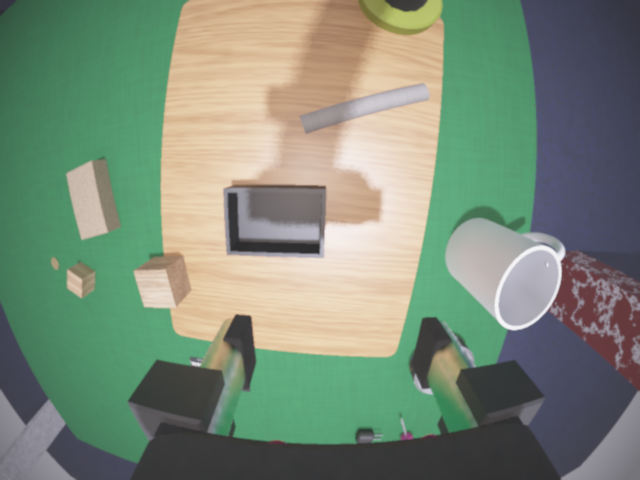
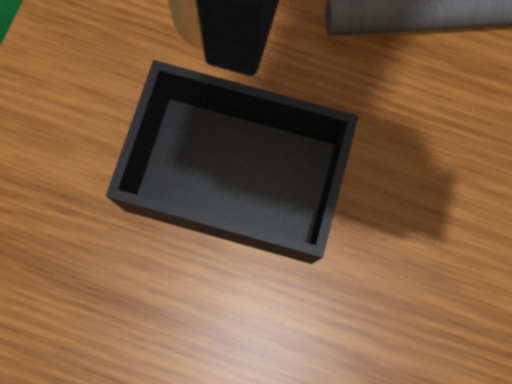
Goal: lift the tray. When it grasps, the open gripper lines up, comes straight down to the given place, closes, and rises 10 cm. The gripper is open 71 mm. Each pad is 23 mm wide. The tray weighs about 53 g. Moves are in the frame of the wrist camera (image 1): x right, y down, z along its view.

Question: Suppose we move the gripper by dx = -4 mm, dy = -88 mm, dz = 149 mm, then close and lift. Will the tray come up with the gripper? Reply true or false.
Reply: false
